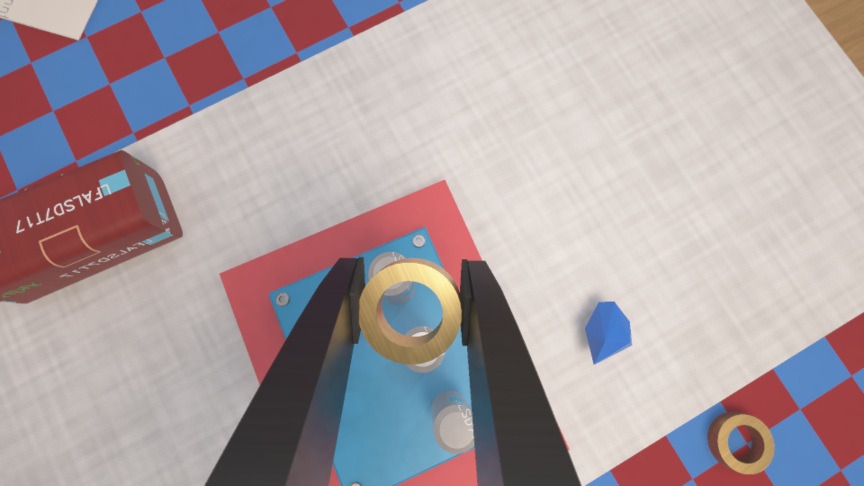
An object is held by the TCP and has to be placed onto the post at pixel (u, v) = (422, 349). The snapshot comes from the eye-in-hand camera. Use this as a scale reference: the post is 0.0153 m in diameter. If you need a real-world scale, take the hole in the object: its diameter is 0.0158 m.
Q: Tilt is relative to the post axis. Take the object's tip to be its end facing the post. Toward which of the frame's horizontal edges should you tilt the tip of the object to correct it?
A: Toward the bottom edge

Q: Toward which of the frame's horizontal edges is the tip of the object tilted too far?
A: Toward the top edge

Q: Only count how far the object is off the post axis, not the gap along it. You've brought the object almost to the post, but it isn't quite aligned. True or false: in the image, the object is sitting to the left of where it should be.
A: True

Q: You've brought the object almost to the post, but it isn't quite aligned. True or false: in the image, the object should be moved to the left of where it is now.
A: False

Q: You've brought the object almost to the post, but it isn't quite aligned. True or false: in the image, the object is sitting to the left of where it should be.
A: True

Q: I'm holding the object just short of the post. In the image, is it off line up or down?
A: up

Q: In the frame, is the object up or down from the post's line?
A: It's up from the line in the frame.

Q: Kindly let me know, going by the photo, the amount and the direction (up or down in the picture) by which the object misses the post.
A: Up, 11.5 mm

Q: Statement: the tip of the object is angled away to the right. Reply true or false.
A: true

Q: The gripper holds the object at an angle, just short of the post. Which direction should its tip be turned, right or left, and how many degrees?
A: Left, 5 degrees
